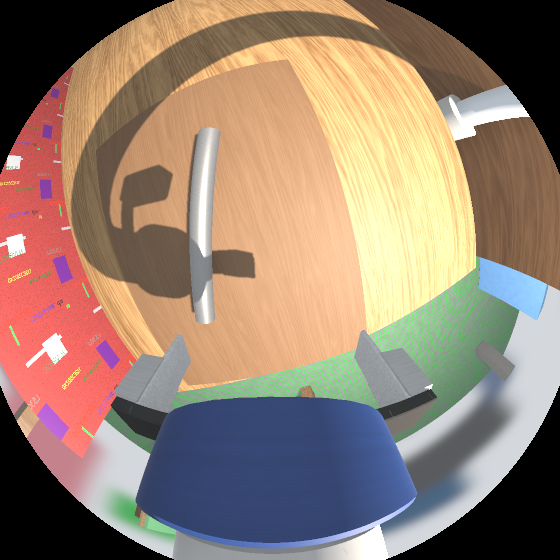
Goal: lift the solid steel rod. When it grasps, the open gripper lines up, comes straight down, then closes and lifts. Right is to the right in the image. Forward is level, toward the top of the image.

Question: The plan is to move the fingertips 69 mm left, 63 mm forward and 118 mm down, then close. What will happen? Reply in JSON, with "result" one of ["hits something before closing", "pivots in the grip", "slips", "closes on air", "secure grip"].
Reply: {"result": "secure grip"}
